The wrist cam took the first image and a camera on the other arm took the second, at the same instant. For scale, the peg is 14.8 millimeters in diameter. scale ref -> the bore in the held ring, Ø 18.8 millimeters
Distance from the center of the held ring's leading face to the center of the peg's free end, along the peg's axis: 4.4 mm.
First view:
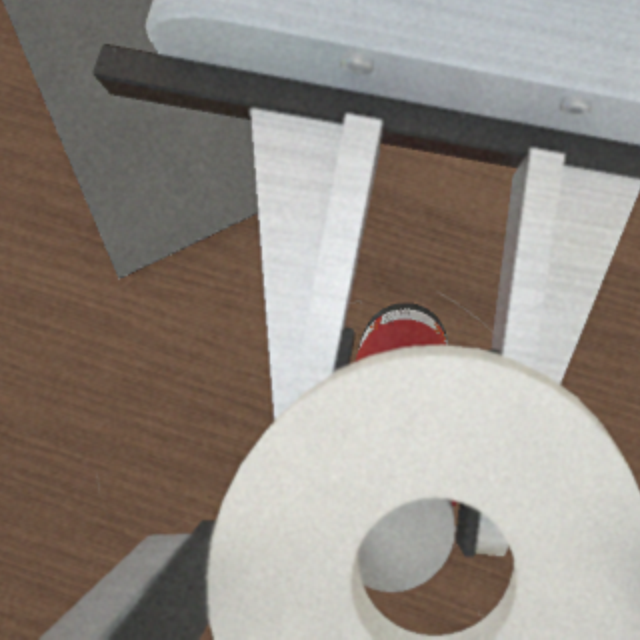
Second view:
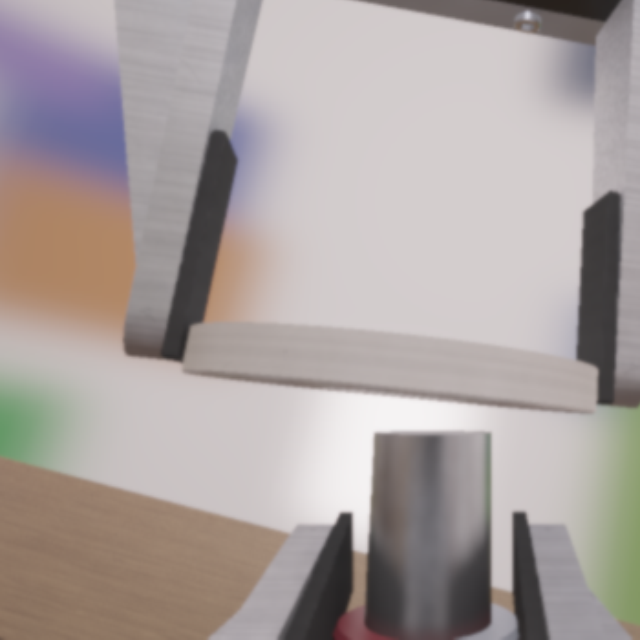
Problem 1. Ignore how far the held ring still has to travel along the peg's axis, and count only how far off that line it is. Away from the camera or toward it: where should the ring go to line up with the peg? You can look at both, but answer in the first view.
Toward it

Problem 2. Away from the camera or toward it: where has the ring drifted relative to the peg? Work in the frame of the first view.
Away from it

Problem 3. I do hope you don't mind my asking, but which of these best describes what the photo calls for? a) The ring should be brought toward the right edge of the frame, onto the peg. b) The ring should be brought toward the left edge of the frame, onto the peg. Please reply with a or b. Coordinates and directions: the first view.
b

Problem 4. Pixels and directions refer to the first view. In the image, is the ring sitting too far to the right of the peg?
Yes

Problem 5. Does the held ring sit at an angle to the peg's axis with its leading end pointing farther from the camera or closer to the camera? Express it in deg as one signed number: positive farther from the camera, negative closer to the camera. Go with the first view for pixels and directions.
0

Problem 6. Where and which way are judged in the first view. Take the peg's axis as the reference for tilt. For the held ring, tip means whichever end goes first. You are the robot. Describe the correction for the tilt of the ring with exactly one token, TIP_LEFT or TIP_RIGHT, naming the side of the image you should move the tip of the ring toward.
TIP_LEFT
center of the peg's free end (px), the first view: [395, 532]
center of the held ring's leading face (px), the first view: [436, 557]
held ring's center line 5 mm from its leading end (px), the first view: [434, 580]
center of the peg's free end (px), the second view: [432, 431]
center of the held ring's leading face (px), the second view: [393, 394]
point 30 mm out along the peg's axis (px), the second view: [438, 201]
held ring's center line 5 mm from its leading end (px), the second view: [398, 354]
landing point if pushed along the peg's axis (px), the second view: [391, 431]
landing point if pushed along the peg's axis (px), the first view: [435, 538]

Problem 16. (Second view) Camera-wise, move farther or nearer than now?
Nearer

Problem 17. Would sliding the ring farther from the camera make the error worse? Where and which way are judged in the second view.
Yes
